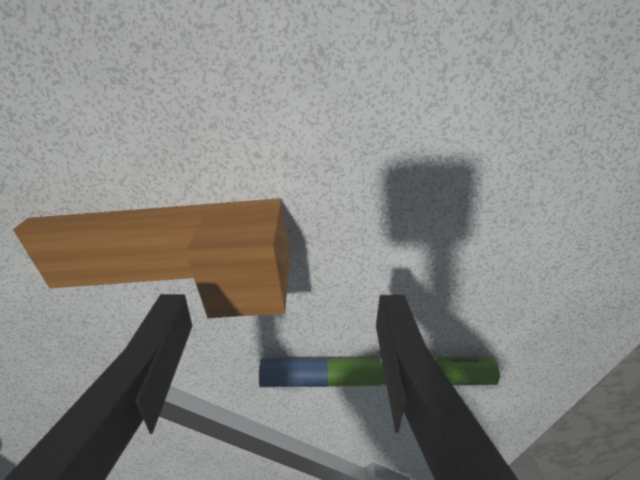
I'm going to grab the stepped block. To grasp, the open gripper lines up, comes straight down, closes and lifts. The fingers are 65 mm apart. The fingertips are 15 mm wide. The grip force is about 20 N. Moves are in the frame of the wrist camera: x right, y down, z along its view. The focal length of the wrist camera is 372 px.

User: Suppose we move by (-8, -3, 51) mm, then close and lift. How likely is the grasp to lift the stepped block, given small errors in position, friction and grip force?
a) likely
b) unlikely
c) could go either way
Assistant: b
